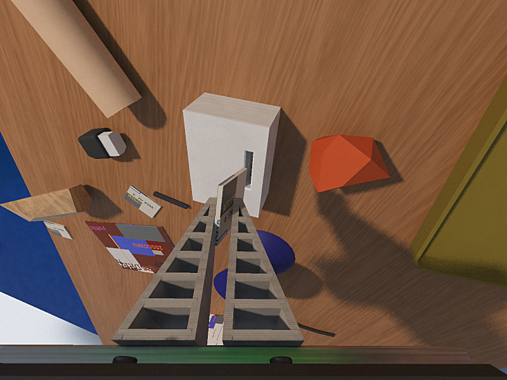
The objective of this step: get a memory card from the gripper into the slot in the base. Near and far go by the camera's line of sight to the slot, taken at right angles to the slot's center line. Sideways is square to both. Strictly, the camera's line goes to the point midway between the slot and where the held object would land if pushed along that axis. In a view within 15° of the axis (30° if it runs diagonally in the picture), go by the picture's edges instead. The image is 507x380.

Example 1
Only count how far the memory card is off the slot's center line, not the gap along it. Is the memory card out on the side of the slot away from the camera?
No

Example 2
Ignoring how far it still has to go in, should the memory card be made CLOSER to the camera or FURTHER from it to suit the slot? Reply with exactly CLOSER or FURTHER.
FURTHER

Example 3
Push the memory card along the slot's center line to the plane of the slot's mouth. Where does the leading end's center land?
(257, 161)

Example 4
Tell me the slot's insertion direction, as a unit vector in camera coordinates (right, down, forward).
[0.29, -0.62, 0.73]

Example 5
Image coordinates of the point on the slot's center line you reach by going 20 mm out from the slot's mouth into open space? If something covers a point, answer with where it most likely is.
(236, 193)

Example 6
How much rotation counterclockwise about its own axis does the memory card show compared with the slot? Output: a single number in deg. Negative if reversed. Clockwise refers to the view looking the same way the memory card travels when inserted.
+3

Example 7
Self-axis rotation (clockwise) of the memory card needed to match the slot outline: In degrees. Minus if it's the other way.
+3

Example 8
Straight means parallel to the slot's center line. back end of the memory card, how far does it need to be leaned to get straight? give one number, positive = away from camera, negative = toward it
+22°

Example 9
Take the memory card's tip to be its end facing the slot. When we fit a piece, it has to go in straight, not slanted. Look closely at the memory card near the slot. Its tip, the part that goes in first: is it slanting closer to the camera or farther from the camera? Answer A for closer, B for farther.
B

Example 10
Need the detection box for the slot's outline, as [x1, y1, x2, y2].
[243, 151, 253, 189]

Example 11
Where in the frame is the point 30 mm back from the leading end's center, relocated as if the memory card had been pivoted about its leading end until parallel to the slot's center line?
(218, 239)

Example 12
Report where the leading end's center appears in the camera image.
(242, 192)

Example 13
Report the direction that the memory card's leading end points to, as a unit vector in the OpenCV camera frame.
[0.24, -0.28, 0.93]

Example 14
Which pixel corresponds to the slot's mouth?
(247, 171)

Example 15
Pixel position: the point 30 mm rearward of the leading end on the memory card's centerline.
(219, 214)

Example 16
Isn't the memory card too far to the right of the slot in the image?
Yes
